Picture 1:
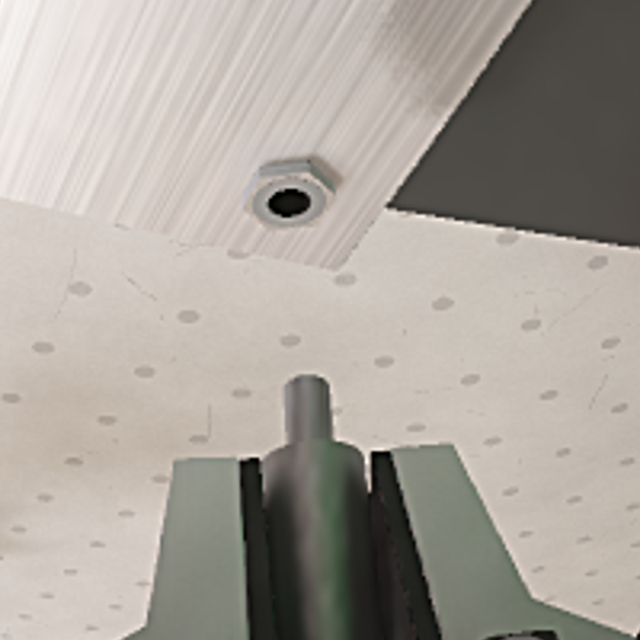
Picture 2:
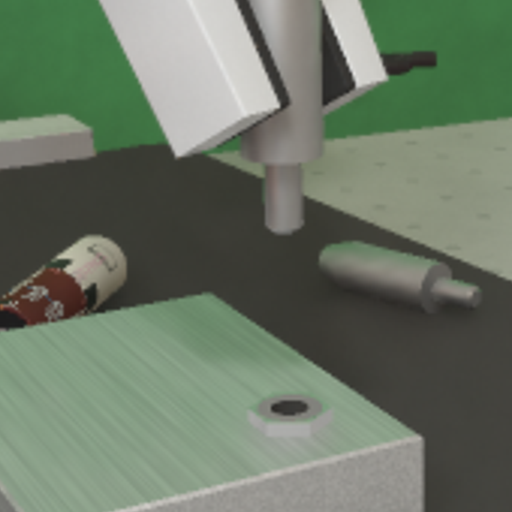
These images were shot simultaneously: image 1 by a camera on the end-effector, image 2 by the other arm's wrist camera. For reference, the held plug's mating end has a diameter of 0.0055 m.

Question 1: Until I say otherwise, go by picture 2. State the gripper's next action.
It's lined up and straight, so guide it straight in.
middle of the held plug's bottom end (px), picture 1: [305, 382]
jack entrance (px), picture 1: [289, 203]
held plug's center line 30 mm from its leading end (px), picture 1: [325, 621]
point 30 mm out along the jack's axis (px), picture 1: [306, 397]
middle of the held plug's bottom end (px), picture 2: [284, 229]
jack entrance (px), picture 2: [290, 407]
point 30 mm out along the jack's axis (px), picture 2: [283, 215]
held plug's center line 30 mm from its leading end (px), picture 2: [277, 15]
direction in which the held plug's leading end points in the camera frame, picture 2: [0.01, 0.91, 0.41]
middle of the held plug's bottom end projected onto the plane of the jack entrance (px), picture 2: [290, 407]
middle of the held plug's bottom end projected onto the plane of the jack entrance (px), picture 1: [289, 203]
